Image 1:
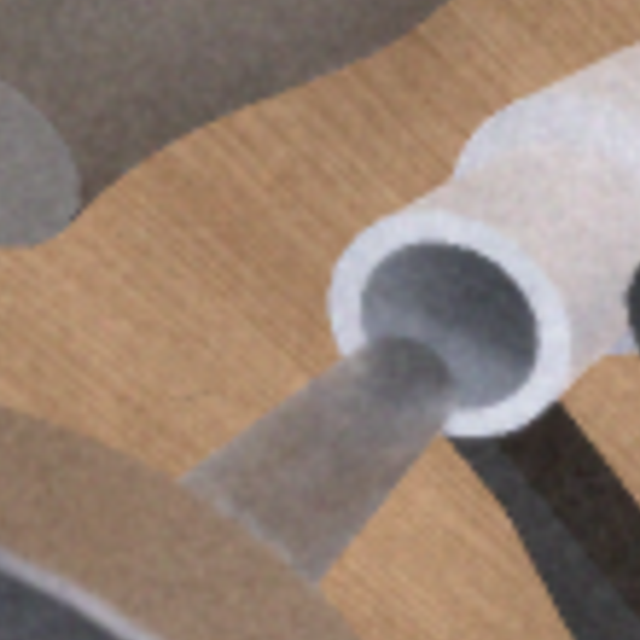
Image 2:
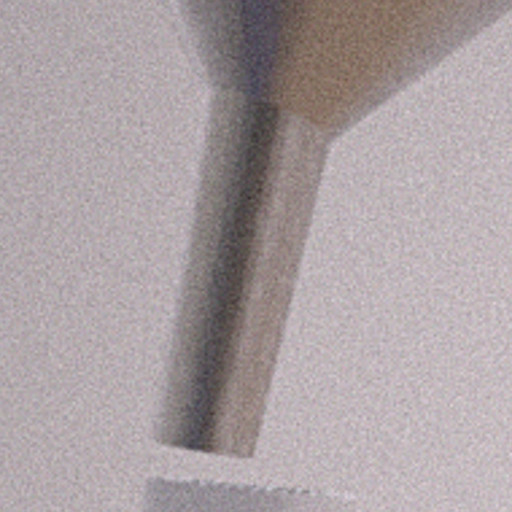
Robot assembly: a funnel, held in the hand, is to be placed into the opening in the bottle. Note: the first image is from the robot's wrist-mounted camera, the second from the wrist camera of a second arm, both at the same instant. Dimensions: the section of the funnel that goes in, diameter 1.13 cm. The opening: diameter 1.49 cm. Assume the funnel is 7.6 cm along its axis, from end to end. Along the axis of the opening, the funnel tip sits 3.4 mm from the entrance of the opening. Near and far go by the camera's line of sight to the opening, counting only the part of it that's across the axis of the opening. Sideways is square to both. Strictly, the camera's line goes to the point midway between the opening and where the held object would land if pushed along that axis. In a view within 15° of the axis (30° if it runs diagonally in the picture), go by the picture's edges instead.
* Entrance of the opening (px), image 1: [450, 327]
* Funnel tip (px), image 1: [399, 387]
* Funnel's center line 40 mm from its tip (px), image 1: [174, 604]
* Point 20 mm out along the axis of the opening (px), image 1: [333, 412]
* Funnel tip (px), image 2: [202, 449]
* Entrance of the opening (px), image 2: [260, 487]
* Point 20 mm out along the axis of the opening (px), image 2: [280, 309]
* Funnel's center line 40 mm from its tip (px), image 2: [276, 83]
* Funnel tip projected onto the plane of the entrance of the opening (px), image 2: [198, 481]
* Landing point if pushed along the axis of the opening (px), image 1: [418, 373]
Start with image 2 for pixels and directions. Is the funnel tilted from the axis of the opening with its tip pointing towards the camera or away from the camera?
Away
